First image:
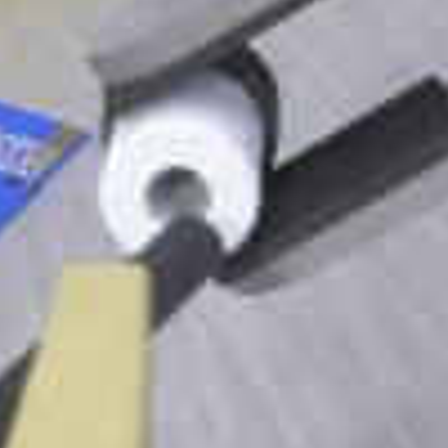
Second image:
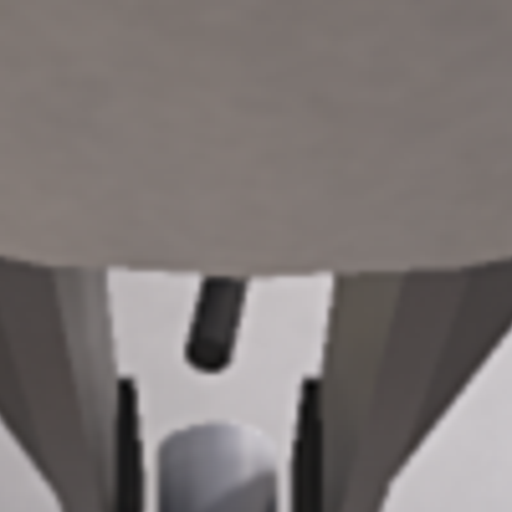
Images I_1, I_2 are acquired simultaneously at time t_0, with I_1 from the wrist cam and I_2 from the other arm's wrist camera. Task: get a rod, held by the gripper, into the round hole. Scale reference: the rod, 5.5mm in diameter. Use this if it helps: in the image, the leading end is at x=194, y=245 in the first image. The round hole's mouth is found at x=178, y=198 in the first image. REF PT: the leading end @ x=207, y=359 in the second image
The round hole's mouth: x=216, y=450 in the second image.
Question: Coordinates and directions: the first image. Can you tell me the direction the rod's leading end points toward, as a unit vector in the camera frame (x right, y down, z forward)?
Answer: [0.30, -0.36, 0.88]
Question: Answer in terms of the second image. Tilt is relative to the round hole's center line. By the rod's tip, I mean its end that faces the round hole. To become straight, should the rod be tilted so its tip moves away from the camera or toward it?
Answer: It should be tilted so its tip moves away from the camera.
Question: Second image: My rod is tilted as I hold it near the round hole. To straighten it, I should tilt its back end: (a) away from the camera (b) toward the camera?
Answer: b
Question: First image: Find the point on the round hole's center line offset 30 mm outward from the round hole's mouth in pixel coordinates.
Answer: x=152, y=340
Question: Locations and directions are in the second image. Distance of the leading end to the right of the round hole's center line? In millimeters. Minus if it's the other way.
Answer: -1.0
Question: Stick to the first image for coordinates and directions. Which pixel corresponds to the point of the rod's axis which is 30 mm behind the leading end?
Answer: x=40, y=393
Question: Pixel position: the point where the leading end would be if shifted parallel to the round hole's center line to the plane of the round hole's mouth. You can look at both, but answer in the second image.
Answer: x=207, y=442
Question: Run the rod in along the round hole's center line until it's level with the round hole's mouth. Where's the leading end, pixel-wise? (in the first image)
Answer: x=202, y=198
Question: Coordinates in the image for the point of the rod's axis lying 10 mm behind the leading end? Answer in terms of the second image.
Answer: x=220, y=302
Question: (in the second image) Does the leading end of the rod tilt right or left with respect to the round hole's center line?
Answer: Left
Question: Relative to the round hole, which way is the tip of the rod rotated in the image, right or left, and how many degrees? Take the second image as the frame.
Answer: Left, 9 degrees
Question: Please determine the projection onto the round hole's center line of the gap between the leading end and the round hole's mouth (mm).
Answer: 10.8 mm
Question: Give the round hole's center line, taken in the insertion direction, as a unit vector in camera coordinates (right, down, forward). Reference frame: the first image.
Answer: [0.01, -0.38, 0.92]
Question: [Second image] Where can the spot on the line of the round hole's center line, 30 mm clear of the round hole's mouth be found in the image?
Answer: x=216, y=233
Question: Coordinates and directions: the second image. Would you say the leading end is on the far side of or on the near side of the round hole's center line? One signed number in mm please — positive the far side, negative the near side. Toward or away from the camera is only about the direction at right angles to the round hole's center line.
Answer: -1.7
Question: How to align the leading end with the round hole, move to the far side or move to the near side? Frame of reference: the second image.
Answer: Far side
